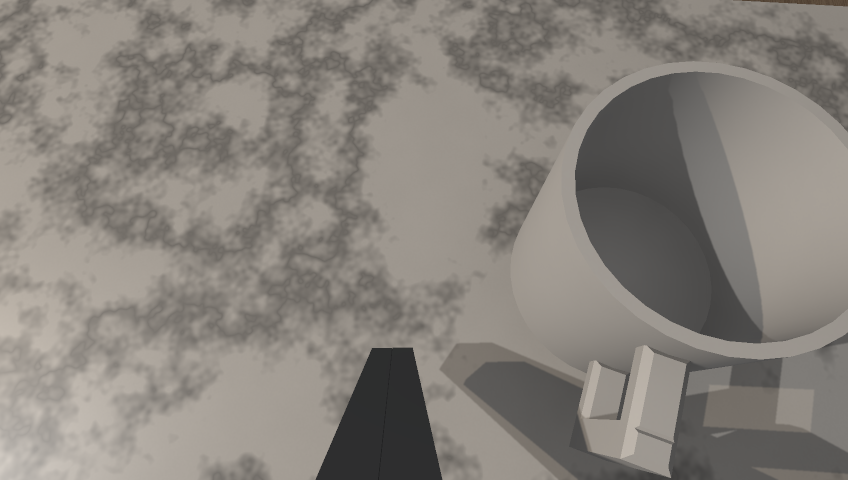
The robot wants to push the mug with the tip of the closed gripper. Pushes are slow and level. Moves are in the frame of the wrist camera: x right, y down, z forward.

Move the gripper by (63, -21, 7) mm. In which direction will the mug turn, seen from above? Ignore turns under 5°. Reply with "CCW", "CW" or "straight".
straight
